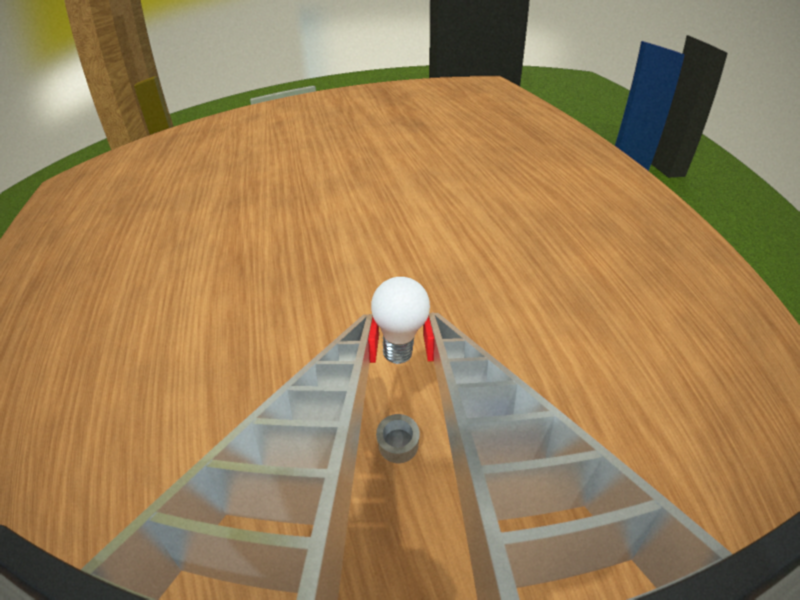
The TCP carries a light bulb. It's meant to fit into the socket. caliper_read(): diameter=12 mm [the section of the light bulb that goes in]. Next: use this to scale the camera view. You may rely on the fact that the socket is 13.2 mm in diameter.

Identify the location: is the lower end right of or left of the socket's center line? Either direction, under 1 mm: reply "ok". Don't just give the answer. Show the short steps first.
Lower end at (397, 353), socket at (397, 433)
Gap along the axis ≈ 32.7 mm
Pushed straight in, it lands at (399, 391)
Its miss has a component of 3.3 px right
Scale that way ≈ 2.22 px/mm
Offset = 3.3 / 2.22 = 1.5 mm
So: right
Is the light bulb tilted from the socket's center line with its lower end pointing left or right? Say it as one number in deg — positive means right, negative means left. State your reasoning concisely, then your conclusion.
Lower end at (397, 353)
30 mm back along its center line: (401, 295)
If it were straight, that would be at (395, 302)
The difference has a component of 6.2 px right
At about 3.01 px/mm, that's 6.2 / 3.01 = 2.1 mm
Its upper end leans asin(2.1 / 30) = 4° that way, so its lower end points left
So: -4
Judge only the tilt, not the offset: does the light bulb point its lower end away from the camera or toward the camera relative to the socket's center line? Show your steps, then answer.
If it were straight, the light bulb would be seen about 33° from end-on
It's seen about 40° from end-on
Its upper end leans 40 - 33 = 7° away from the camera, so its lower end points toward the camera
So: toward
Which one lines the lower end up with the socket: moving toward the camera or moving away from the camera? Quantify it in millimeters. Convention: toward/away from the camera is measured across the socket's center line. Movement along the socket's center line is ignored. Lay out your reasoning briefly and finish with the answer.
Lower end at (397, 353), socket at (397, 433)
Gap along the axis ≈ 32.7 mm
Pushed straight in, it lands at (399, 391)
Its miss has a component of 42.0 px away from the camera
Scale that way ≈ 2.0 px/mm
Offset = 42.0 / 2.0 = 21.0 mm
So: toward, 21.0 mm
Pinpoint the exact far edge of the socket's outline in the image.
(397, 419)
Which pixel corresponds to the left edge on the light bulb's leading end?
(382, 353)
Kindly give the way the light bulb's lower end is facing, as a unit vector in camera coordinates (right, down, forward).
[-0.05, 0.75, 0.66]
